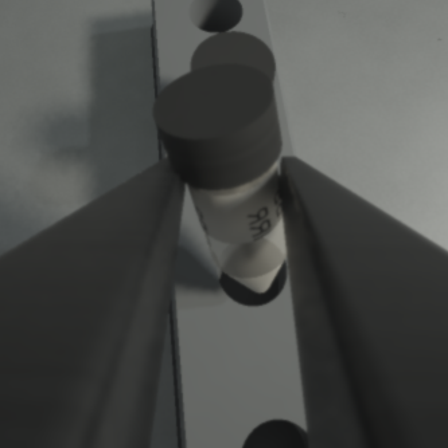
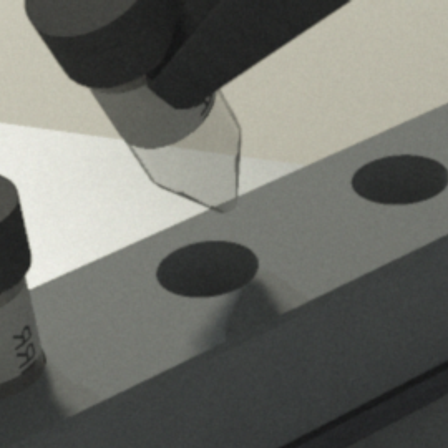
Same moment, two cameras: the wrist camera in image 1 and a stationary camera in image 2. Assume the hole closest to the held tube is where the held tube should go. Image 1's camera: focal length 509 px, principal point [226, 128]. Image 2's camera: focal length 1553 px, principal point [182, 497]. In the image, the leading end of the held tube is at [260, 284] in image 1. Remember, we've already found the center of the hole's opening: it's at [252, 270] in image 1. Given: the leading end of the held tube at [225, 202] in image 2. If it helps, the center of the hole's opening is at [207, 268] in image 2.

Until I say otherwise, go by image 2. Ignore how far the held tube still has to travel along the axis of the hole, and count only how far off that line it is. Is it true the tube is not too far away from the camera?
No
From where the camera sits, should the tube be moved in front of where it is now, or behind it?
in front
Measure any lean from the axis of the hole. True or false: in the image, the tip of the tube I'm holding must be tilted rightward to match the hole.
False
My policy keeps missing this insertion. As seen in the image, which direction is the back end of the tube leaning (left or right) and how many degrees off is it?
Left, 17 degrees
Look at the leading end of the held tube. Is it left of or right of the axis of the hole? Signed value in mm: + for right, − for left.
3.7
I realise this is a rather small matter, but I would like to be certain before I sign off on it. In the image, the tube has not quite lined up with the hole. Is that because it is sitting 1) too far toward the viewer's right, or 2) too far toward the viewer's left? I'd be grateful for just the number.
1
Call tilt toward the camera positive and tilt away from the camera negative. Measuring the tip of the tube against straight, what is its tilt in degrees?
-20°
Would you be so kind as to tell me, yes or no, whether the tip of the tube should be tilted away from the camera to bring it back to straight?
No
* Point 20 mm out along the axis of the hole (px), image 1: [257, 247]
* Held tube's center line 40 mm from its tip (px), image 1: [220, 128]
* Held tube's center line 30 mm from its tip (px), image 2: [141, 64]
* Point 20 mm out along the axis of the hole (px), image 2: [191, 143]
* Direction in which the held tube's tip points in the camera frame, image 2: [0.38, 0.42, 0.82]
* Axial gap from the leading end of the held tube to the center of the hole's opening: 8.7 mm
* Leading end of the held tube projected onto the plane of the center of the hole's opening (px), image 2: [231, 254]
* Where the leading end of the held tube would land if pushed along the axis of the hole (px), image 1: [257, 292]
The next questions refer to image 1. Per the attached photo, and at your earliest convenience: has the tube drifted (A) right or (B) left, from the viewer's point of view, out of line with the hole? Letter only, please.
A
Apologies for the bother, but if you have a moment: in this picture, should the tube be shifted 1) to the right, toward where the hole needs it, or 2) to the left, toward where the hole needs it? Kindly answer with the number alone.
2
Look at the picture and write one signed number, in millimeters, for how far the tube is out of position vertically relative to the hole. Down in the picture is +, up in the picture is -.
+4.5 mm
